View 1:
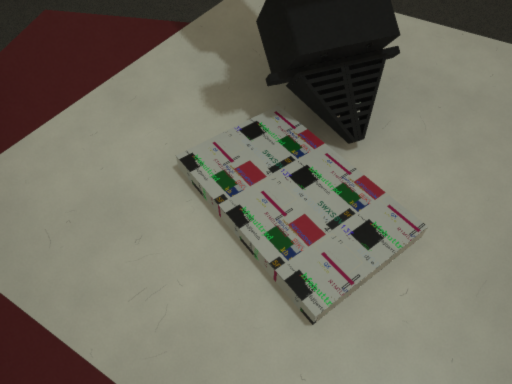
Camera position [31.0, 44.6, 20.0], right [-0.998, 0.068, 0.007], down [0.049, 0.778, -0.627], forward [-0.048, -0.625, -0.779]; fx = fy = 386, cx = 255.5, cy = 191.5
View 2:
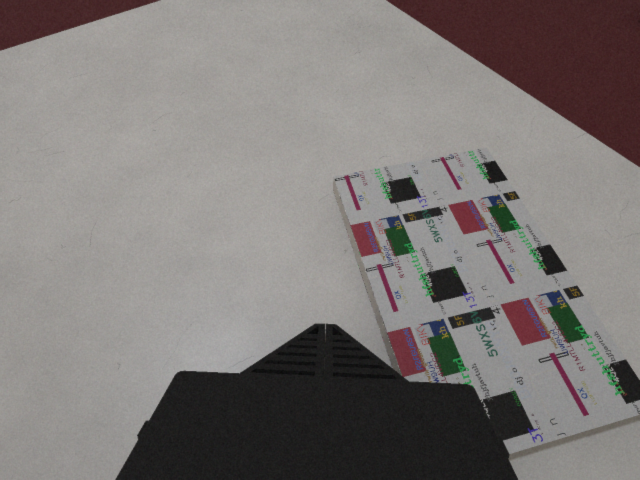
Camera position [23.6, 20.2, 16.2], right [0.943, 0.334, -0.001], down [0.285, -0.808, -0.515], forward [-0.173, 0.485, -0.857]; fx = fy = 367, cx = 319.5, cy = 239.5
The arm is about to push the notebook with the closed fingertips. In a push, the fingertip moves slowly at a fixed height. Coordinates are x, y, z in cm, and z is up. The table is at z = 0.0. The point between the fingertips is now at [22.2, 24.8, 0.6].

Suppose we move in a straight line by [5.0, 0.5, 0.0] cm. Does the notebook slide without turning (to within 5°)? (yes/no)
no
